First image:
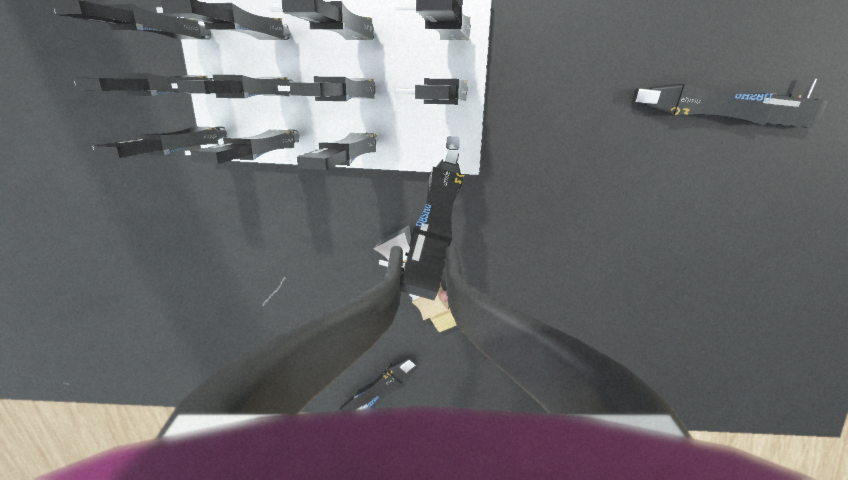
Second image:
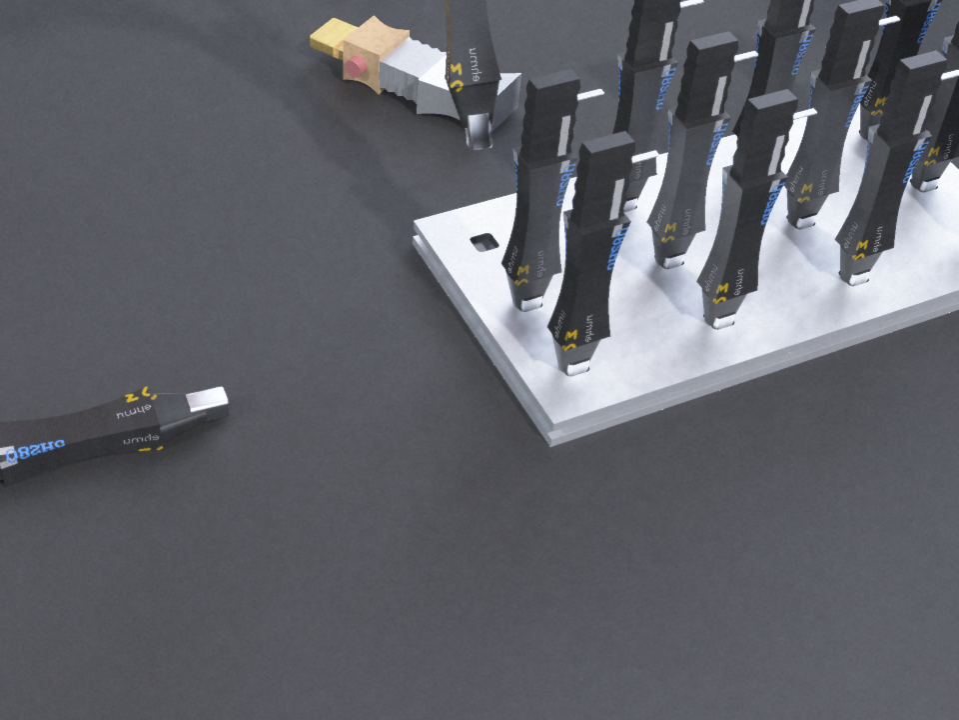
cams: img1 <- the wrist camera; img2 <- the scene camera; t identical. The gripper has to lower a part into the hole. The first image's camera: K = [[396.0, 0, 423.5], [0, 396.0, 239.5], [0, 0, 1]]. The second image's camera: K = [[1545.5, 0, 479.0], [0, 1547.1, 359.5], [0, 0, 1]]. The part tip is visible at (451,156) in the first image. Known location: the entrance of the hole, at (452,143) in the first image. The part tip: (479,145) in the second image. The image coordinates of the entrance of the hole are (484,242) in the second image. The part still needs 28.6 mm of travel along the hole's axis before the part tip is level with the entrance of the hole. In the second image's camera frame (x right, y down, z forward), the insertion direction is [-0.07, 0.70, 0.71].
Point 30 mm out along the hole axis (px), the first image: (443,153)
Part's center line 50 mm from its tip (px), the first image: (428,248)
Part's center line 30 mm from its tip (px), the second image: (466,12)
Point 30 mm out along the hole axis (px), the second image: (493,141)
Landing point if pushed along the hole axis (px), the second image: (471,242)
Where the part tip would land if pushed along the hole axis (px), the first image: (458,146)
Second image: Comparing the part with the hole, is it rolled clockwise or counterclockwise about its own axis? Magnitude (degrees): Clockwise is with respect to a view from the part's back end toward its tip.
Clockwise, 15 degrees
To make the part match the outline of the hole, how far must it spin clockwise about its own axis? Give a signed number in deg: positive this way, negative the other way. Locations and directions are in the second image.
-15
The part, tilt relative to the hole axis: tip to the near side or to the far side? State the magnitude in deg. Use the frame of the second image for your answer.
Near side, 19 degrees
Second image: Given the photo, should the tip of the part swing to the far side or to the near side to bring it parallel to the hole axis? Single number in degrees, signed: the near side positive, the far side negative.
-19
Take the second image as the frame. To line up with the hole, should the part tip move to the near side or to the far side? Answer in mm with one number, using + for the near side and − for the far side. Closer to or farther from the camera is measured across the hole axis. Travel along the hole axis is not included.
-0.3
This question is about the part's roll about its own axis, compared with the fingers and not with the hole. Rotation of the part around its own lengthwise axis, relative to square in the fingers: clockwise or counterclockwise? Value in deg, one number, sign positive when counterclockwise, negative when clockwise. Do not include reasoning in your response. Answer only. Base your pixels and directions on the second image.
-12
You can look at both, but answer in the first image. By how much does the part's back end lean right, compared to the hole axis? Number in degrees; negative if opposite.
-1
